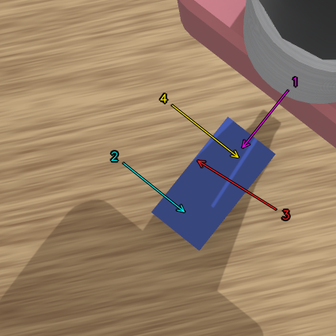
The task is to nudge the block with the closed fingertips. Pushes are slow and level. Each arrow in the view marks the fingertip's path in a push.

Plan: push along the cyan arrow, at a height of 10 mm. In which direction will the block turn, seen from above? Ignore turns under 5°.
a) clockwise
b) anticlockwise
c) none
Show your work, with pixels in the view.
The push goes from (123, 163) to (183, 211).
In the view, it goes mostly right.
The center of mass is at (213, 184).
The push's line passes below the center of mass.
Pushing right, below the center of mass, turns it counterclockwise.
Answer: b
